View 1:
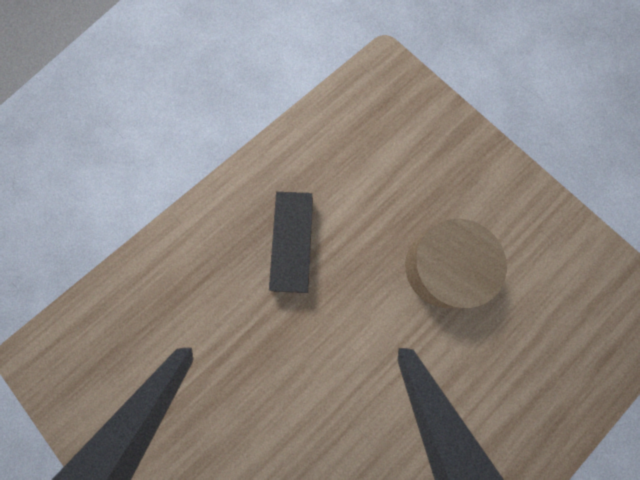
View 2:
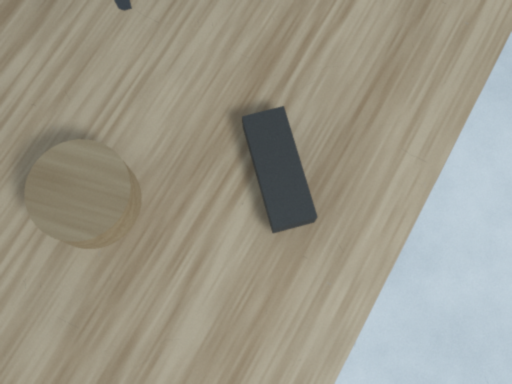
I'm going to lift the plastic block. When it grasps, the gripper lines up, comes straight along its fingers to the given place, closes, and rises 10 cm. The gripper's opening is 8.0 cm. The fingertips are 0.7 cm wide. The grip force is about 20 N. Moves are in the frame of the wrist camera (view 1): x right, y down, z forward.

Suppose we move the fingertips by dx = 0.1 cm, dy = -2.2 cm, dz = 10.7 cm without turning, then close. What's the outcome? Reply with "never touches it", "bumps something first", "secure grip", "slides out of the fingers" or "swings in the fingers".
secure grip
